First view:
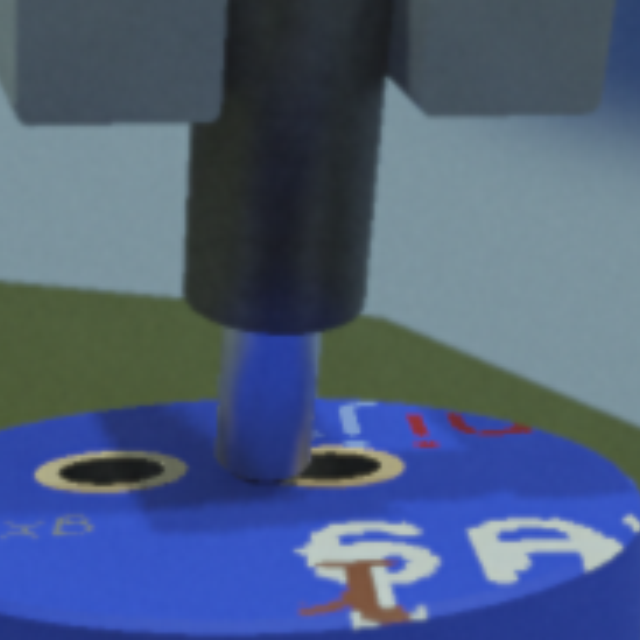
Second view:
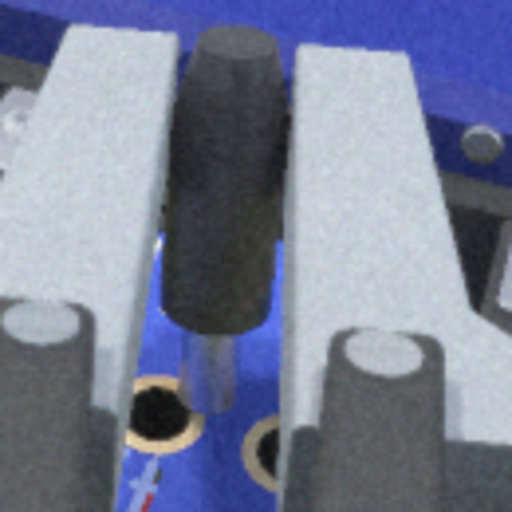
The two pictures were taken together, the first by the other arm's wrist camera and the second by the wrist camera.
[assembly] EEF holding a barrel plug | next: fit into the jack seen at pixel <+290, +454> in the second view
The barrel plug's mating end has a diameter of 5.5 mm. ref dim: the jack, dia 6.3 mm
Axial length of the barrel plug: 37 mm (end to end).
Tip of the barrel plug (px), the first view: [262, 467]
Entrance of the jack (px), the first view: [111, 471]
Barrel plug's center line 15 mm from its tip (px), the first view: [278, 227]
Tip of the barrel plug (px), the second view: [206, 402]
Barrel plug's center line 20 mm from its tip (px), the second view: [222, 217]
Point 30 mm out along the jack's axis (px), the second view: [327, 233]
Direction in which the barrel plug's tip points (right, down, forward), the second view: [-0.07, 0.88, 0.48]
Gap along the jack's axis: 0.7 mm
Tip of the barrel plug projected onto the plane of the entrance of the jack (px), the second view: [205, 406]
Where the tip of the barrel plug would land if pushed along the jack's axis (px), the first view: [262, 479]
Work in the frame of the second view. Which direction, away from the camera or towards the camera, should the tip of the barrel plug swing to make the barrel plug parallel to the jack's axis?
Away
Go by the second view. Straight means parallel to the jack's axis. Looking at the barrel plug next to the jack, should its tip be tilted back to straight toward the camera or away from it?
Its tip should be tilted back away from the camera.
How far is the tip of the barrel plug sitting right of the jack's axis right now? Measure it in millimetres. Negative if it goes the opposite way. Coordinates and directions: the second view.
-8.3
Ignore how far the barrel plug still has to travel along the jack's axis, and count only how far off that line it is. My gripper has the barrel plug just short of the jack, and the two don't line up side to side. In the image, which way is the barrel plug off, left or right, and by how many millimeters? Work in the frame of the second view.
Left, 8.3 mm
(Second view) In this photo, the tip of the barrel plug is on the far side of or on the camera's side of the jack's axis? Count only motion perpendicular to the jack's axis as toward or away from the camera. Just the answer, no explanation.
Far side
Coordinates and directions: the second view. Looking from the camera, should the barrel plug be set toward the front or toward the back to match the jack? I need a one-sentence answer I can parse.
It should be set toward the front.
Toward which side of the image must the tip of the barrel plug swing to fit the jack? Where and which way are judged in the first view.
Right
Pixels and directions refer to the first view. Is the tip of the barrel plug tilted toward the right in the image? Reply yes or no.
no
